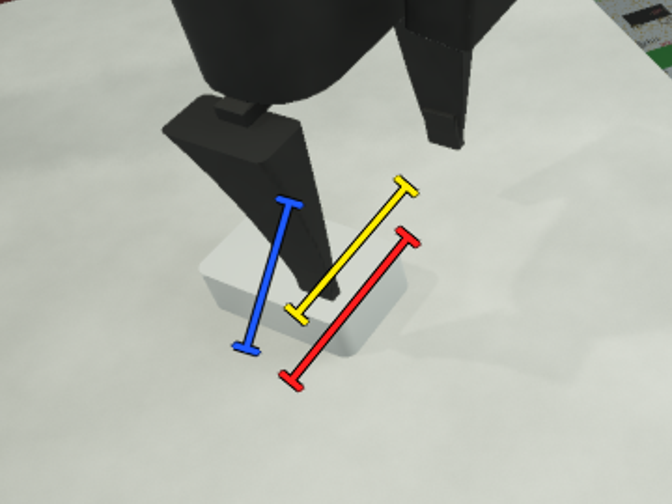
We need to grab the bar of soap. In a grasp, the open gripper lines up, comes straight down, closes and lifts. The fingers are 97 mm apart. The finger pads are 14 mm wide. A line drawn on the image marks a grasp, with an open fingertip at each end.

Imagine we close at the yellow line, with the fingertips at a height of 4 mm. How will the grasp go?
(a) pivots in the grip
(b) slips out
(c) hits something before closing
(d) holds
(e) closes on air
c
